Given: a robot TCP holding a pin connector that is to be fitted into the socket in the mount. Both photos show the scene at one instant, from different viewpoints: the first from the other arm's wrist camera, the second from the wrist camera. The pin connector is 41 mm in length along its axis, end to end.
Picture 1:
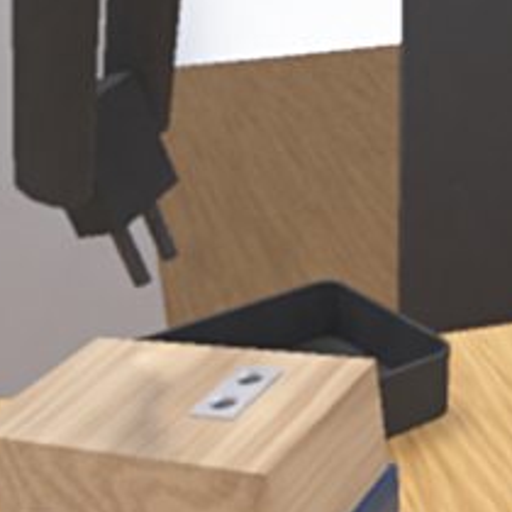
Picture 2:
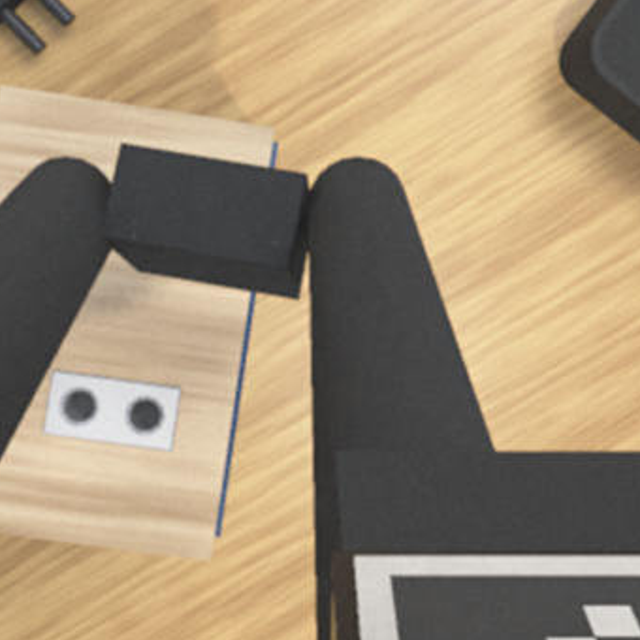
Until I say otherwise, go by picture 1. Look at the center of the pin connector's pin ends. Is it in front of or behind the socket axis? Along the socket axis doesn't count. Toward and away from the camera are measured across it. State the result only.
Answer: behind
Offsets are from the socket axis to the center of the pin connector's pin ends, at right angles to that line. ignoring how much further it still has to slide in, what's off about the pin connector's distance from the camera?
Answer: it's too far
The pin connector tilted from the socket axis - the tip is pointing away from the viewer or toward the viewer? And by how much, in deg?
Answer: away, 1.7°
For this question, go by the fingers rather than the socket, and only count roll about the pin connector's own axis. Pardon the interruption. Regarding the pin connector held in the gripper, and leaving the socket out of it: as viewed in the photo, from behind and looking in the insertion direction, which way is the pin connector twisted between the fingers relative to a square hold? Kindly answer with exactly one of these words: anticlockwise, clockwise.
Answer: clockwise
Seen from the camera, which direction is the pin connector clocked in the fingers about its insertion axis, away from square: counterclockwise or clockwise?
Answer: clockwise
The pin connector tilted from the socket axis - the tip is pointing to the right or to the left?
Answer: right
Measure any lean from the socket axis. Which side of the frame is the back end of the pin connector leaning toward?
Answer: Left
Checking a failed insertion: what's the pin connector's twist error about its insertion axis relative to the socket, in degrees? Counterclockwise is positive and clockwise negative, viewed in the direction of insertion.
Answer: -2.4°
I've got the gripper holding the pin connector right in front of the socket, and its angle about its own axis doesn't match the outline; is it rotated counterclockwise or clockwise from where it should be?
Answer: It's rotated 2.4° clockwise from where it should be.
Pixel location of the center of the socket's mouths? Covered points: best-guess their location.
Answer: (236, 389)
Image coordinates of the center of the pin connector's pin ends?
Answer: (156, 269)
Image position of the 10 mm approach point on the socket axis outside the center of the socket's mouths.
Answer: (227, 348)
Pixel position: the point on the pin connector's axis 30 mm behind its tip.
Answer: (101, 147)
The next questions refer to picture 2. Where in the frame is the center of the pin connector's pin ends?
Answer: (237, 263)
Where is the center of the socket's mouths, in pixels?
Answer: (111, 411)
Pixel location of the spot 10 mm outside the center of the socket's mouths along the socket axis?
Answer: (105, 417)
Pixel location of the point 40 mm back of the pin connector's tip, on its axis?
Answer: (203, 206)
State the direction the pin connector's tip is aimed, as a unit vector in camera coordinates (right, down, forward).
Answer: [0.05, 0.22, 0.97]
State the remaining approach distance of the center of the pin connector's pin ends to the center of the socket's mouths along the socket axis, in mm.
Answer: 19.6 mm
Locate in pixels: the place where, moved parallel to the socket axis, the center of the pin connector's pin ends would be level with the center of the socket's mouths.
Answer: (237, 267)
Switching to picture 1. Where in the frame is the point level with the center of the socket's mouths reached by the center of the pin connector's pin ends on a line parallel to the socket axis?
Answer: (175, 345)
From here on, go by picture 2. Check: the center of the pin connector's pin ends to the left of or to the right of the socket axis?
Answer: right
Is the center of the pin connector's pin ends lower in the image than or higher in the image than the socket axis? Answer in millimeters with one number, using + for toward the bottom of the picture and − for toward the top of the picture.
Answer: -26.2
